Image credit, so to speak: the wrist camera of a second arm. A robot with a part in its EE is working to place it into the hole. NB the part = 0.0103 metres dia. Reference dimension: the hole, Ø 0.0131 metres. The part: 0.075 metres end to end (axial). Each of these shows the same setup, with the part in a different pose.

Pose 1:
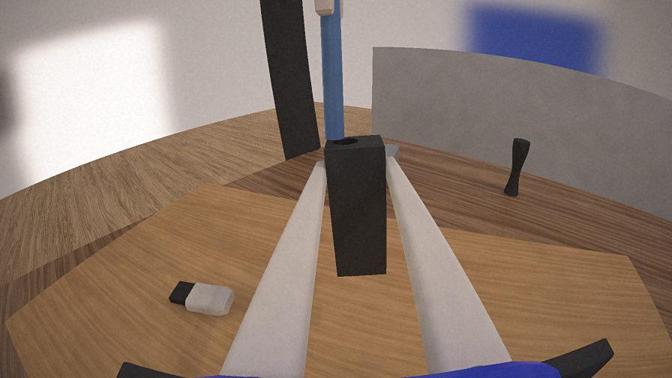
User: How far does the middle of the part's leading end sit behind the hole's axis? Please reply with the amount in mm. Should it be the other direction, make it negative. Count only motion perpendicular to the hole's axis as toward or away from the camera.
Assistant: 1.3

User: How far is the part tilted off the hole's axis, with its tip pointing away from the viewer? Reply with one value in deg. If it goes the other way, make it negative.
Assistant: -4

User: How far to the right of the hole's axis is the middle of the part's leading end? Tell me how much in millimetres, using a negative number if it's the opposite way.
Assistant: -5.6

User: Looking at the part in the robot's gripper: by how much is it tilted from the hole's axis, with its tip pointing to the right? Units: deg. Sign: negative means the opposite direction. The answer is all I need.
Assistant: -3
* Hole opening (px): (345, 141)
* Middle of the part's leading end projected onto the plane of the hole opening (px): (334, 141)
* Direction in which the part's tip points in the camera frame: [0.03, 0.94, 0.34]

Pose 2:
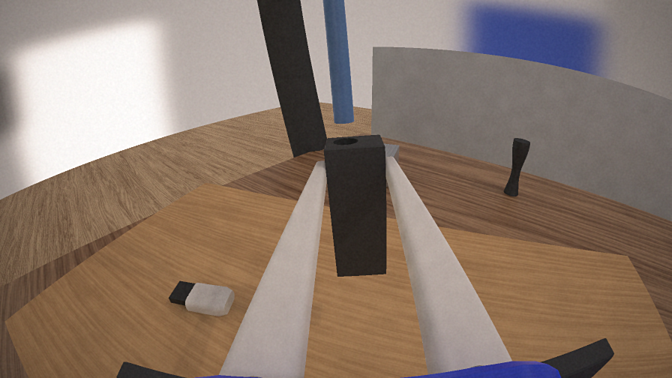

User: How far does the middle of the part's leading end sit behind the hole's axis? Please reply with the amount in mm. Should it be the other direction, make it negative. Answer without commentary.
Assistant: 0.0

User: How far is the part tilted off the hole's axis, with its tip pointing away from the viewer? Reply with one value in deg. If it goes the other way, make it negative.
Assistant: 0

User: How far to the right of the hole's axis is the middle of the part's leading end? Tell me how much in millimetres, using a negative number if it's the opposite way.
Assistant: 0.0

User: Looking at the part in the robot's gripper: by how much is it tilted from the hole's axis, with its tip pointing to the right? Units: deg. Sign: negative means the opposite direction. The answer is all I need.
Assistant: 0
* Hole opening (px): (345, 141)
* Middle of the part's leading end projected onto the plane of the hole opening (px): (345, 141)
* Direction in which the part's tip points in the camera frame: [0.09, 0.91, 0.41]

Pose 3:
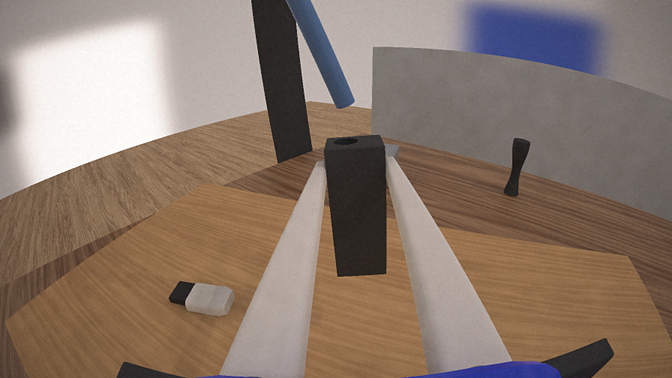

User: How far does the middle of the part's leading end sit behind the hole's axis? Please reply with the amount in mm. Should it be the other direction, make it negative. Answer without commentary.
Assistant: 3.0

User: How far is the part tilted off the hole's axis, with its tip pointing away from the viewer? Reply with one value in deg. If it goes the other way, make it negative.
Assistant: 13

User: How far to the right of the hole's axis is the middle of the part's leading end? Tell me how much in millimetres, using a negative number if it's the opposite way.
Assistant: 1.4

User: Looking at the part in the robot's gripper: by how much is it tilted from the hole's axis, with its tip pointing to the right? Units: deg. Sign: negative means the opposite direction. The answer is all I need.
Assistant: 18
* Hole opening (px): (345, 141)
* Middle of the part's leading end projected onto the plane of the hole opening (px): (348, 139)
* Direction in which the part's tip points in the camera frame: [0.38, 0.74, 0.56]

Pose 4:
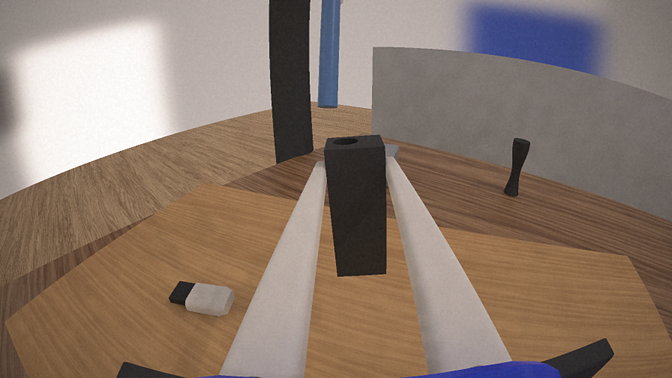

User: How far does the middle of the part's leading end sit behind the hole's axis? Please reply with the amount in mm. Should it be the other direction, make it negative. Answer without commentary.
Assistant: 2.5

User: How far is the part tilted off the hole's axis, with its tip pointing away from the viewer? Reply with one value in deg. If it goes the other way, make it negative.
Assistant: -17

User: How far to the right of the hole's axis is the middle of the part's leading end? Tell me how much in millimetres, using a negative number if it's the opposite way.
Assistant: -7.7

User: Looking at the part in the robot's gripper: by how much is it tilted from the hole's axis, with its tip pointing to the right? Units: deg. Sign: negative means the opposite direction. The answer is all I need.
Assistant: -7
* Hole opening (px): (345, 141)
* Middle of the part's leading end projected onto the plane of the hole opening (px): (330, 141)
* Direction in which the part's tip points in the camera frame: [-0.03, 0.99, 0.13]
